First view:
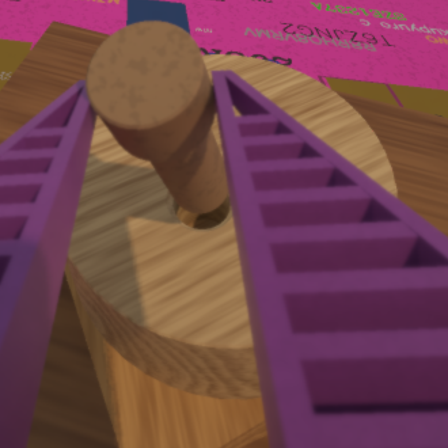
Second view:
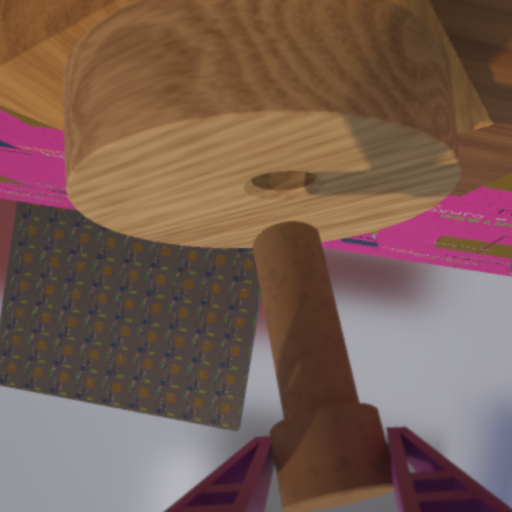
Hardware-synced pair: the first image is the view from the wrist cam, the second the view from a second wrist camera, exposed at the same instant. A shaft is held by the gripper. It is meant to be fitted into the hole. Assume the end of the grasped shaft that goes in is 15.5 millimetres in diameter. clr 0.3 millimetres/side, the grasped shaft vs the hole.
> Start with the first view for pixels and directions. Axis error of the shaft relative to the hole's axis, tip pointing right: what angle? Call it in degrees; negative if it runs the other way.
8.5
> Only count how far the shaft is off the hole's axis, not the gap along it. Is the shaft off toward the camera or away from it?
toward
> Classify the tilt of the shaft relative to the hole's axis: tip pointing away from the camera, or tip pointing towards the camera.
Away
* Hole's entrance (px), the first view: (201, 198)
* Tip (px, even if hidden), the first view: (199, 182)
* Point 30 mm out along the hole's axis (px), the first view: (195, 123)
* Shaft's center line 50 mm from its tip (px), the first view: (153, 91)
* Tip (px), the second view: (285, 239)
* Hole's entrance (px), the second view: (284, 186)
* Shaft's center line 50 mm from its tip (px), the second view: (331, 456)
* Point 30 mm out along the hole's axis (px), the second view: (293, 308)
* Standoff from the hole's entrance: 14.6 mm
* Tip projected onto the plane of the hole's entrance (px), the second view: (281, 177)
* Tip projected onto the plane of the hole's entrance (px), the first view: (202, 217)
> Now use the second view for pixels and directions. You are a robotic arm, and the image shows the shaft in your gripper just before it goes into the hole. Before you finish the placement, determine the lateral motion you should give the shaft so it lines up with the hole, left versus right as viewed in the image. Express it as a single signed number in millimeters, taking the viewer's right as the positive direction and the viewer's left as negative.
+0.6 mm
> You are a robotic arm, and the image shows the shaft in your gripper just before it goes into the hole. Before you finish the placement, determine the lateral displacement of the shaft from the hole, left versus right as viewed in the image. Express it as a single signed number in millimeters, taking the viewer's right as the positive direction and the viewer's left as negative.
-0.6 mm
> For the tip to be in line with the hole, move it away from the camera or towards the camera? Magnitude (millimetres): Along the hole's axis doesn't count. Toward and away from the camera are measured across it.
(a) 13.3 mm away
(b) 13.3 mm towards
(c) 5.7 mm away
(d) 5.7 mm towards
c
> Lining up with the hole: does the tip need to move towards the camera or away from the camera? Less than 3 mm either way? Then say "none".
Away
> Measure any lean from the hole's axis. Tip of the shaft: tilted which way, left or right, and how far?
6.6° to the left
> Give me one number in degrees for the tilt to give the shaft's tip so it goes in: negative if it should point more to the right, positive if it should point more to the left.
-6.6°
